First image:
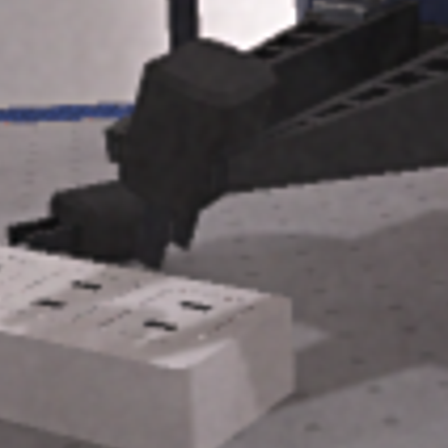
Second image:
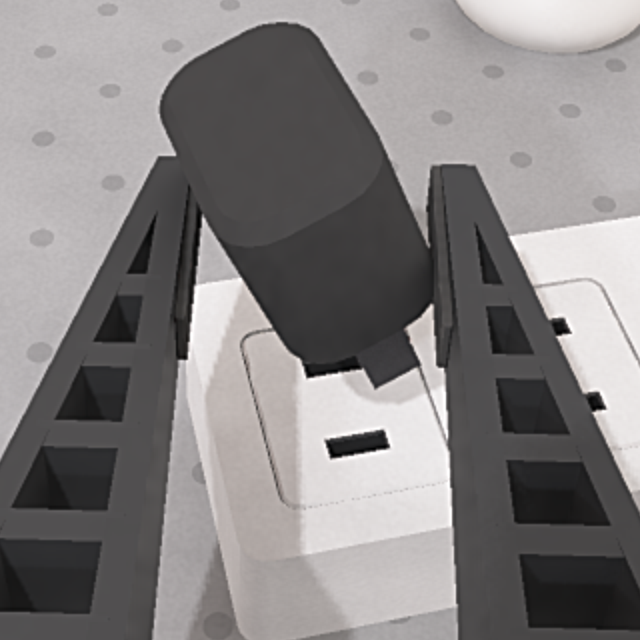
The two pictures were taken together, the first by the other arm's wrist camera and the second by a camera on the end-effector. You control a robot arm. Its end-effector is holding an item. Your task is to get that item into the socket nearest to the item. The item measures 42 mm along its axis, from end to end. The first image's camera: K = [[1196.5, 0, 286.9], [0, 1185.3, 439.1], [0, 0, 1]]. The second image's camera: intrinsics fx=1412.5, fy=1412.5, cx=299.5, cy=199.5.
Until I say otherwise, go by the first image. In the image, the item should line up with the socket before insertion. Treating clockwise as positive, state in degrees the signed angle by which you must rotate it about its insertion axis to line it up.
+7°
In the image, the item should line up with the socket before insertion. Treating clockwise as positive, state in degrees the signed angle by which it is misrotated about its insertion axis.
-7°
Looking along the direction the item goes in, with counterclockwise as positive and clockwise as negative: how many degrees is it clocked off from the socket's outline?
7°
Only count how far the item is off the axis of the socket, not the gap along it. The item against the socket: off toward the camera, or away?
away
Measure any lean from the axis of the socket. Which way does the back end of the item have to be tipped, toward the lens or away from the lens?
Away from the lens
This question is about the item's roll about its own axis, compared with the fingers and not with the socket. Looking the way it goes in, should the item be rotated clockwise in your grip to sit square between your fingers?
Yes
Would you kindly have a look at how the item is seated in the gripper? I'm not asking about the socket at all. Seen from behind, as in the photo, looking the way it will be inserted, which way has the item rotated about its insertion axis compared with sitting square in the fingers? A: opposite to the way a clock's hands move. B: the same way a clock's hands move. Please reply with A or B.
A
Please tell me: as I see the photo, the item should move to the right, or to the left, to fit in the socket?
To the right
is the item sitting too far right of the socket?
no
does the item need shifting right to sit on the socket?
yes
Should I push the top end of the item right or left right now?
Left
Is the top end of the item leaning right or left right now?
Right
